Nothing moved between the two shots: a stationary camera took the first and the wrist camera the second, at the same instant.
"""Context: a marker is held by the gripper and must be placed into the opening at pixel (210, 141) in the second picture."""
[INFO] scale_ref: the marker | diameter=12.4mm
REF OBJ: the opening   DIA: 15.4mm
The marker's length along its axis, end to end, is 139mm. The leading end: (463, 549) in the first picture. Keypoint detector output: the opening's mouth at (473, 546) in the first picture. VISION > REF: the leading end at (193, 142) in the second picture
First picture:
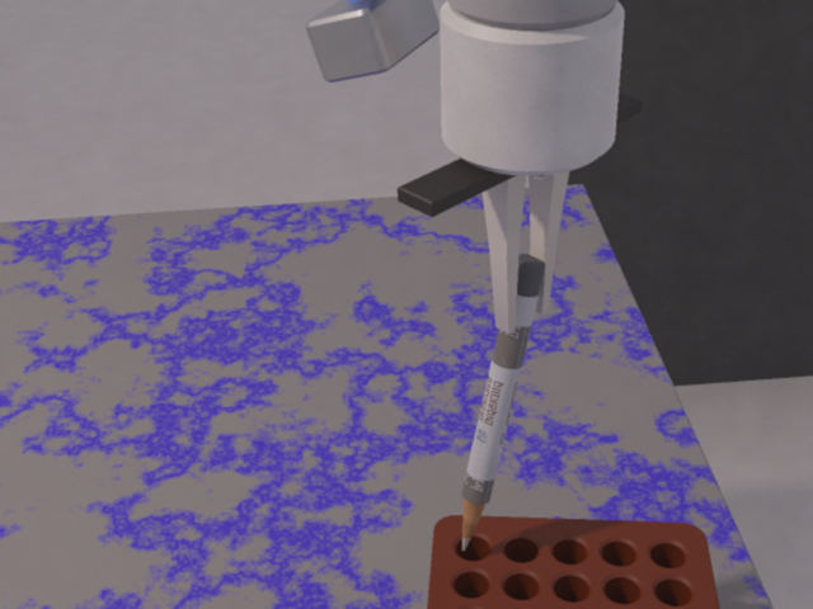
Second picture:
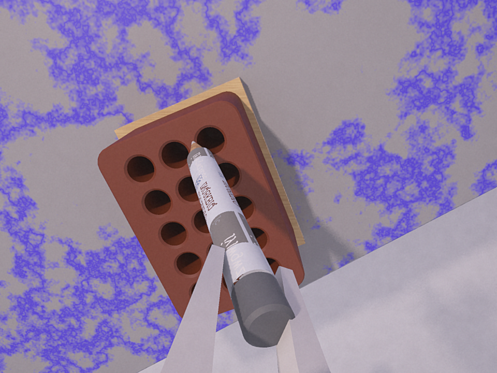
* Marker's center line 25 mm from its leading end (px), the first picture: (474, 502)
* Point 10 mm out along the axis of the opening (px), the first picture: (473, 530)
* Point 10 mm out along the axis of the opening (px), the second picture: (208, 145)
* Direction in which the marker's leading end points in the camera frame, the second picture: [-0.25, -0.40, 0.88]
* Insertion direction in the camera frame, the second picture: [0.00, -0.31, 0.95]
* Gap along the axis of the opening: 6 mm
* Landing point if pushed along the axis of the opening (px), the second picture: (194, 140)
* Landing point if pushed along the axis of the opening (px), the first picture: (463, 558)
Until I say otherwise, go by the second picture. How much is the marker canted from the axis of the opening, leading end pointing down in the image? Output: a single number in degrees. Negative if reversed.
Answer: -6
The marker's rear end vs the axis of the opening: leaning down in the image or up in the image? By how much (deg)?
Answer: 6° down
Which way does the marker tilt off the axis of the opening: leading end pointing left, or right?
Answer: Left
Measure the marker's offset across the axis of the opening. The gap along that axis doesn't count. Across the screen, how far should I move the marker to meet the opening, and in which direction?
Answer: 9 mm to the right
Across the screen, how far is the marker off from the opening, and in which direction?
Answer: 9 mm to the left
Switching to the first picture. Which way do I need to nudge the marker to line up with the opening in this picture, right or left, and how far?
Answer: Right, 4 mm
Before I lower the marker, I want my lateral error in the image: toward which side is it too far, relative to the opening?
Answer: The left.
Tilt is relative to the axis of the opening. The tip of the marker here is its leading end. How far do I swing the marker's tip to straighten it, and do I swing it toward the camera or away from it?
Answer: 11°, away from the camera
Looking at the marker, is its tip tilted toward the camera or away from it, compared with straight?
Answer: toward
